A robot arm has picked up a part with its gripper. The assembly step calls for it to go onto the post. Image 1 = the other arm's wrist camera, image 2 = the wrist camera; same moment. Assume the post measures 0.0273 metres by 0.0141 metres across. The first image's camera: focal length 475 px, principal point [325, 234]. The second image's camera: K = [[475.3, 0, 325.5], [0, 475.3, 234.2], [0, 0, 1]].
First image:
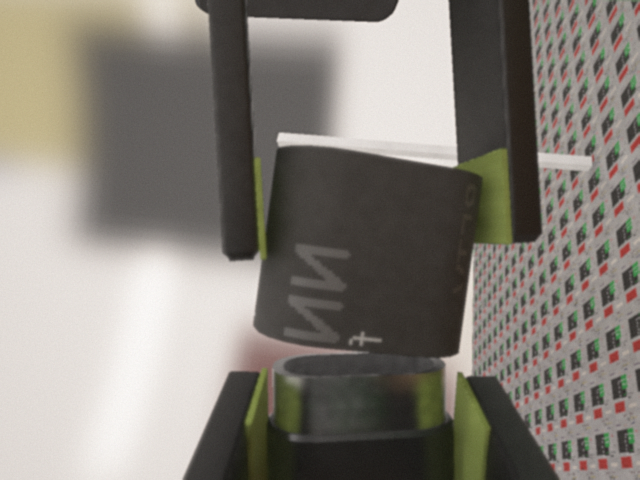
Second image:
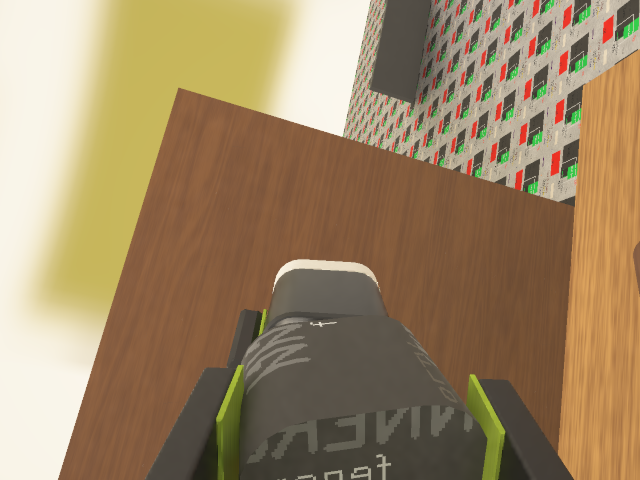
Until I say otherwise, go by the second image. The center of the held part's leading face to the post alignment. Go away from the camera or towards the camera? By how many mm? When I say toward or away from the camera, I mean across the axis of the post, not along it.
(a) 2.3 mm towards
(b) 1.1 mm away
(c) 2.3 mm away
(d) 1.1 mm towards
c
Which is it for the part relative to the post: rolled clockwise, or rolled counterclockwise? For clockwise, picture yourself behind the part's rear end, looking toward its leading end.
counterclockwise
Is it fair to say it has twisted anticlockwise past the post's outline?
Yes
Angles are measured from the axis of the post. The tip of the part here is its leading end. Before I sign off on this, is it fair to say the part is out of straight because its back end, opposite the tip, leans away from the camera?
Yes
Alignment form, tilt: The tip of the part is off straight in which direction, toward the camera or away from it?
The tip is off straight by 2° toward the camera.
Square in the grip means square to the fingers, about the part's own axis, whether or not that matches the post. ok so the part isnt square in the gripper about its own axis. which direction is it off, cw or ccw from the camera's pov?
ccw
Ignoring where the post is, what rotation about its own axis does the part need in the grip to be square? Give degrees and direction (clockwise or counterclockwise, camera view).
4° clockwise
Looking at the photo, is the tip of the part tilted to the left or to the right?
To the left.
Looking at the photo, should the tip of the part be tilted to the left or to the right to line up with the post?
To the right.
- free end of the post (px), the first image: [358, 363]
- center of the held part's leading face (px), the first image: [356, 336]
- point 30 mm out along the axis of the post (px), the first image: [356, 174]
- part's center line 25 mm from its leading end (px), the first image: [376, 185]
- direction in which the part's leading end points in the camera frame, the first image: [-0.14, 0.99, 0.00]
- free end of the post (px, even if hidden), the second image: [330, 369]
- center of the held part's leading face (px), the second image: [331, 368]
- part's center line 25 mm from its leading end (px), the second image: [363, 463]
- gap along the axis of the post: 3.7 mm
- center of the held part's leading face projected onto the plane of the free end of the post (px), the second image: [331, 358]
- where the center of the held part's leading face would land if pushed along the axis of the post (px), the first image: [356, 359]
